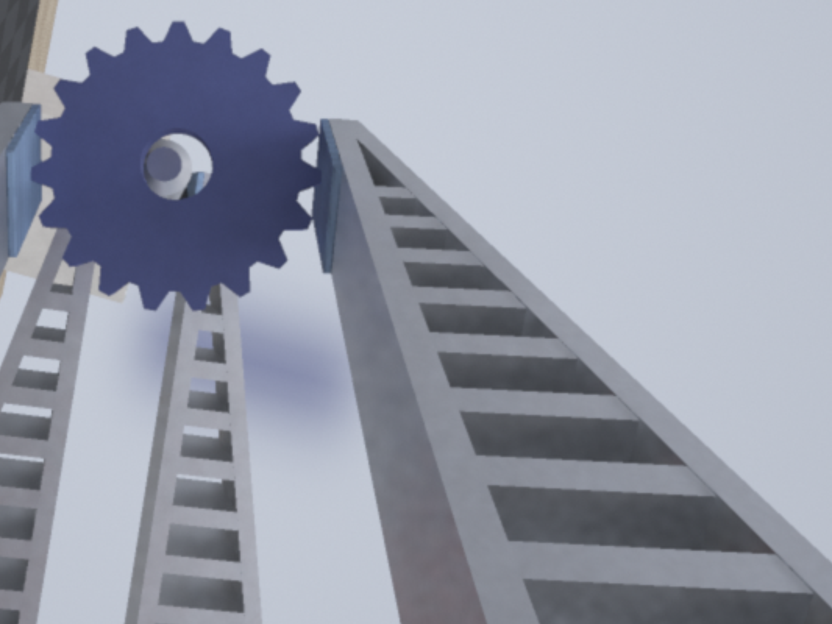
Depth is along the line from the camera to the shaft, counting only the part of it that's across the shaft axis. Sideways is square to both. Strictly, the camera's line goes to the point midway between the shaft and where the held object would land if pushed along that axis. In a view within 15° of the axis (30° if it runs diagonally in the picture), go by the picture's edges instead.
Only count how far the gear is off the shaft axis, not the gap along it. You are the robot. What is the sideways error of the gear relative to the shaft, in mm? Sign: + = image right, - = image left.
+2.3 mm
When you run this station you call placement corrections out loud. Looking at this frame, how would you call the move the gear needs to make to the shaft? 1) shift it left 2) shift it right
1
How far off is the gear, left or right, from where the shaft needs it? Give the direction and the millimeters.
2.3 mm right
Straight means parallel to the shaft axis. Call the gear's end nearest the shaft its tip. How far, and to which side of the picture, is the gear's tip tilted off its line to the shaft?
4° to the right
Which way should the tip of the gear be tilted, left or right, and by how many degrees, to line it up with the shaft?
Left, 4 degrees
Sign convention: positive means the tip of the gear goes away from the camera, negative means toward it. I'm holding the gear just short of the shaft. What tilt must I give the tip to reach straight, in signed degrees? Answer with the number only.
-12
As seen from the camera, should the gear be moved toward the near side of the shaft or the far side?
far
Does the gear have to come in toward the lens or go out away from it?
out
